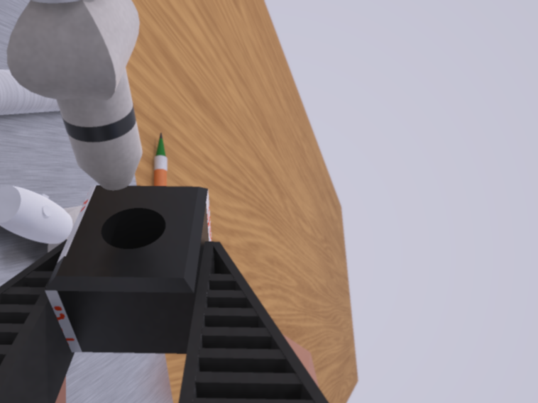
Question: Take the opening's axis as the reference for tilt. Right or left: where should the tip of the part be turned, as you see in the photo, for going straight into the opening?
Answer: left
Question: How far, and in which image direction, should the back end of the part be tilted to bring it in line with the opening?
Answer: 1.5° to the right
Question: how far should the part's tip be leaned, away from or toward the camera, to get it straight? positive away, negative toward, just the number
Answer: -2.5°
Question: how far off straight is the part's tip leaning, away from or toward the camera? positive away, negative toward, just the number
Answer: +2.5°
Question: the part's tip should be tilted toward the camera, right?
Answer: yes
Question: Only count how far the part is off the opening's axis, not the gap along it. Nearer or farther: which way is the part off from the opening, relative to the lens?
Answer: Farther
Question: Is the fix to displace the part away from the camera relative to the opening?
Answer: No
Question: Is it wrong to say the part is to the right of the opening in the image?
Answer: Yes
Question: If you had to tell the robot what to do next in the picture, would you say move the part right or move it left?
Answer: I'd say move it right.
